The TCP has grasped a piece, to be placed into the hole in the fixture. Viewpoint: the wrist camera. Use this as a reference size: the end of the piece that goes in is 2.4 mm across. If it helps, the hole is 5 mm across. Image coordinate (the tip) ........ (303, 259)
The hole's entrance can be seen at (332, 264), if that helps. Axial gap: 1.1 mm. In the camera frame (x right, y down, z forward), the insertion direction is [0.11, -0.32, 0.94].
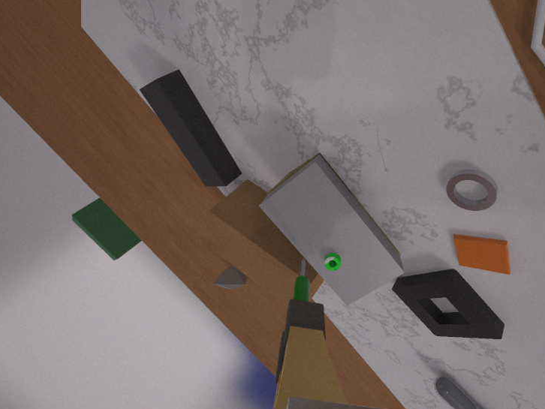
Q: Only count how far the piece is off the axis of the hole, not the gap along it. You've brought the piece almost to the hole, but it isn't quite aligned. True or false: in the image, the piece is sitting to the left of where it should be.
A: True

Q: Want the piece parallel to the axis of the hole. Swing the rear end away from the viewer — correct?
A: Yes

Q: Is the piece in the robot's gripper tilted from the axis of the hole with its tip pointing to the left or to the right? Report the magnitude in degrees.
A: Left, 6°

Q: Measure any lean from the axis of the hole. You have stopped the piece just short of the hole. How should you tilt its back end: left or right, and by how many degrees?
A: Left, 6°
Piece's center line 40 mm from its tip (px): (301, 291)
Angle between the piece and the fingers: 5°
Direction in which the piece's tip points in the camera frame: [-0.03, -0.20, 0.98]
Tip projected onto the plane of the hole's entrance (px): (304, 258)
